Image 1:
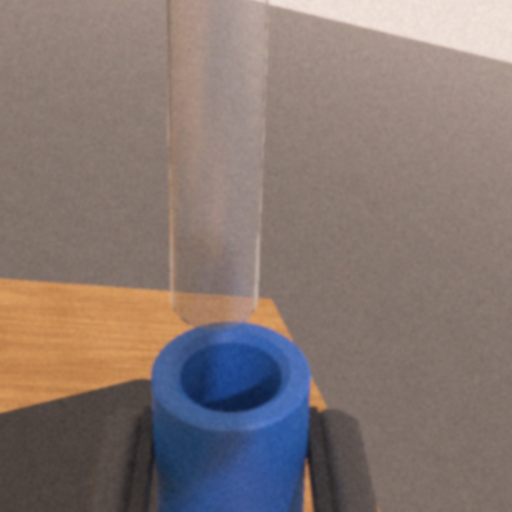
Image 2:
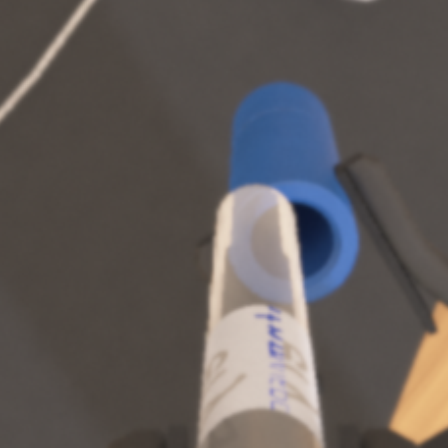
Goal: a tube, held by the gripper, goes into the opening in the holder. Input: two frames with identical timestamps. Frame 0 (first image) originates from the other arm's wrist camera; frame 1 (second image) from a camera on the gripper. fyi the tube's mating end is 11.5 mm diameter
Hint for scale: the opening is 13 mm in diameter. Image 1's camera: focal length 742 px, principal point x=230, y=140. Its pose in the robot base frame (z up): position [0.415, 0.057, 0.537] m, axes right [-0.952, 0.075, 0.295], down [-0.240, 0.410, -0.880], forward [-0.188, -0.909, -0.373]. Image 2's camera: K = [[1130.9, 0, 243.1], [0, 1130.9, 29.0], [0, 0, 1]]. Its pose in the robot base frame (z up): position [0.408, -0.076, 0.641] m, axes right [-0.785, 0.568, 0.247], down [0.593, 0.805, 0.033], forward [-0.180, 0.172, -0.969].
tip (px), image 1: x=214, y=306
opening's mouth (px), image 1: x=230, y=368
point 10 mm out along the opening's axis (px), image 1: x=230, y=302
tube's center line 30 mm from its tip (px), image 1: x=216, y=91
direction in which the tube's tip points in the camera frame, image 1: [-0.02, 0.93, 0.37]
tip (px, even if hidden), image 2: x=255, y=220
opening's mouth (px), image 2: x=292, y=244
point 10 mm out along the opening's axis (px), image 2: x=295, y=270
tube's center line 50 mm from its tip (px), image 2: x=258, y=375
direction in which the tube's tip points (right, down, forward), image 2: [0.00, -0.16, 0.99]
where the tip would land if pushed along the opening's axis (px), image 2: x=255, y=210
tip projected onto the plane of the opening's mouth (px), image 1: x=214, y=331

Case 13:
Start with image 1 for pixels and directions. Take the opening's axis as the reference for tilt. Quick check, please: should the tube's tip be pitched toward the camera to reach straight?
No

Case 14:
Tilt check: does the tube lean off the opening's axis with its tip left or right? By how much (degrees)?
left, 1.1°

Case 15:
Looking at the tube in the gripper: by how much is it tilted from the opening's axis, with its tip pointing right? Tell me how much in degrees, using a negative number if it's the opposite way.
-1.1

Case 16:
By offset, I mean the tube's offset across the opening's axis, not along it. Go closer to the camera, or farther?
Closer.

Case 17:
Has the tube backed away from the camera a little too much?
Yes
